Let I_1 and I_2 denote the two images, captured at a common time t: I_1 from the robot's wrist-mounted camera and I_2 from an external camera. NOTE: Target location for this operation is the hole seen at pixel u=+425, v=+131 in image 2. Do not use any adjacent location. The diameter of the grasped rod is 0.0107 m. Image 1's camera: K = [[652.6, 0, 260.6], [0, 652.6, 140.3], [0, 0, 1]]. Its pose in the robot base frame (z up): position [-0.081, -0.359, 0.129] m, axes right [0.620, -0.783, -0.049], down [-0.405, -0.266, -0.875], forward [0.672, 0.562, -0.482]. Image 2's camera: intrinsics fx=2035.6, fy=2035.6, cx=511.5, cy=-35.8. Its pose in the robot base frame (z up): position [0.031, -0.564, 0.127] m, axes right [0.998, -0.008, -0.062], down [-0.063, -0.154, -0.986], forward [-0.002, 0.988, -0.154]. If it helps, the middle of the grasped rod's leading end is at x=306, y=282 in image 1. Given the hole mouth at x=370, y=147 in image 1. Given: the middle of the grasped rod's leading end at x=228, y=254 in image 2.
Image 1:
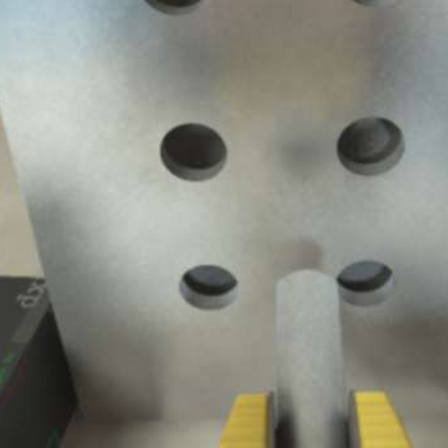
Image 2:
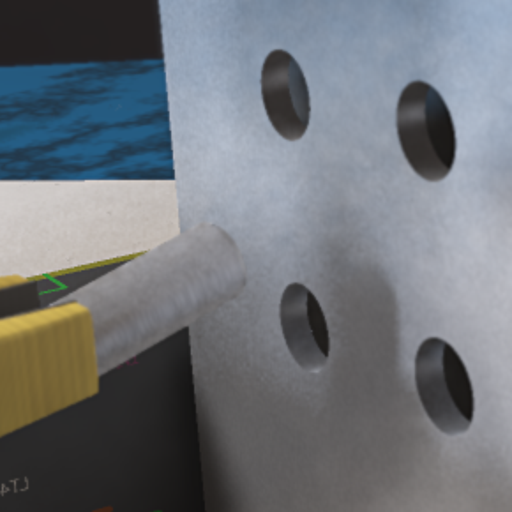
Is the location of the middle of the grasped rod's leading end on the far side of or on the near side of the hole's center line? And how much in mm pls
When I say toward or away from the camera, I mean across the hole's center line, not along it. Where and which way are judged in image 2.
far side, 17.3 mm
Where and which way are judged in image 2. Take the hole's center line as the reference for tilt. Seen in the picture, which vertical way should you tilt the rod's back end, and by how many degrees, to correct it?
Up, 14°
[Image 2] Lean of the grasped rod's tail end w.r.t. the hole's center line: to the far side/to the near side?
far side
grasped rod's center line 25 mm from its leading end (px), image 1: x=312, y=425
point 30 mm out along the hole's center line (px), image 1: x=395, y=241
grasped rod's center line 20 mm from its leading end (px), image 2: x=96, y=328
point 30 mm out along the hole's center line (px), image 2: x=225, y=178
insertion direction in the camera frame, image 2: [0.79, -0.14, 0.60]
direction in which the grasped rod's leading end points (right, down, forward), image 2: [0.75, -0.39, 0.53]
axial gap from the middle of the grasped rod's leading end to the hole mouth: 23.0 mm
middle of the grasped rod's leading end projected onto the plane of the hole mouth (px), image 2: x=374, y=215
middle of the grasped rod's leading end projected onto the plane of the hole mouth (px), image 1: x=302, y=208
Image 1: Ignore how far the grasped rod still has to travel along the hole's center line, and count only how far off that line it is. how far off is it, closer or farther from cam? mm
farther, 12.0 mm
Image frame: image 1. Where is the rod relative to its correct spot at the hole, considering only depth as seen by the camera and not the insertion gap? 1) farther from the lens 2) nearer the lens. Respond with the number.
1
